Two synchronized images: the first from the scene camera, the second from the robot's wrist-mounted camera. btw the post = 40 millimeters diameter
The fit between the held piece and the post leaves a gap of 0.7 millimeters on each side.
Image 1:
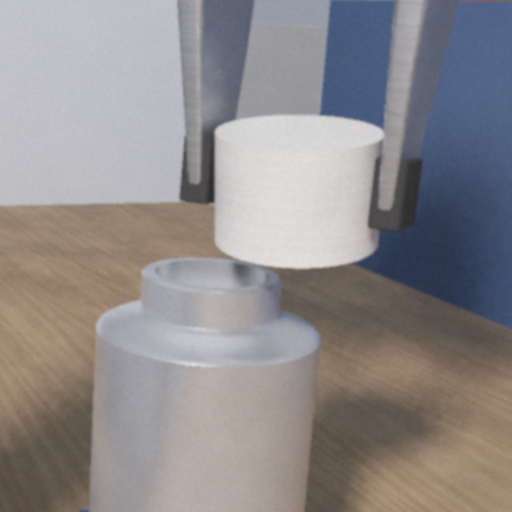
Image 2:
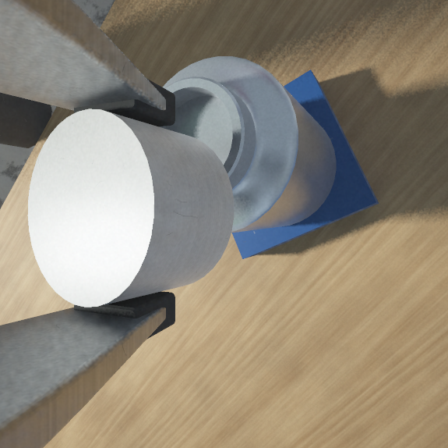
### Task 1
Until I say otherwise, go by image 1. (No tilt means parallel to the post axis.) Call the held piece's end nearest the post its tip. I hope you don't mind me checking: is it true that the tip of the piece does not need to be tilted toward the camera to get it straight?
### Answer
No
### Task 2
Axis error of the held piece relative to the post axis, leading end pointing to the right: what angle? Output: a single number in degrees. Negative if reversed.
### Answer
3.4
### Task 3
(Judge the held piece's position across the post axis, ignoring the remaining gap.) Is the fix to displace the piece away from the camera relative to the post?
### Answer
Yes
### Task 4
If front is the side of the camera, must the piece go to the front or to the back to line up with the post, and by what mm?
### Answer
To the back, 6.5 mm.
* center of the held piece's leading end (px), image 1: (295, 241)
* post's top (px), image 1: (212, 273)
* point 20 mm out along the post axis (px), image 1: (216, 204)
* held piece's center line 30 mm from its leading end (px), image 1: (299, 133)
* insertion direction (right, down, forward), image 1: [-0.06, 0.96, 0.26]
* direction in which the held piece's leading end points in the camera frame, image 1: [0.01, 0.93, 0.36]
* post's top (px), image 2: (186, 137)
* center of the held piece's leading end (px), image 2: (169, 210)
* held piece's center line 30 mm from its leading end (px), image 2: (83, 207)
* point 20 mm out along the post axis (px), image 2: (149, 125)
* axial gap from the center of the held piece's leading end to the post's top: 12.4 mm
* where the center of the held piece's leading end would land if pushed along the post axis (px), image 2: (190, 210)
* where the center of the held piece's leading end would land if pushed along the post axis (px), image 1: (292, 284)
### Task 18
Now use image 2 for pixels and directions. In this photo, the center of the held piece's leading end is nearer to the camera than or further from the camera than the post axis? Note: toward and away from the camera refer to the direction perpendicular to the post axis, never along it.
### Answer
nearer
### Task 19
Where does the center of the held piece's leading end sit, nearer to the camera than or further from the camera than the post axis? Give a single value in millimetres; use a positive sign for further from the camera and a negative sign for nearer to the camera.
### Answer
-6.2
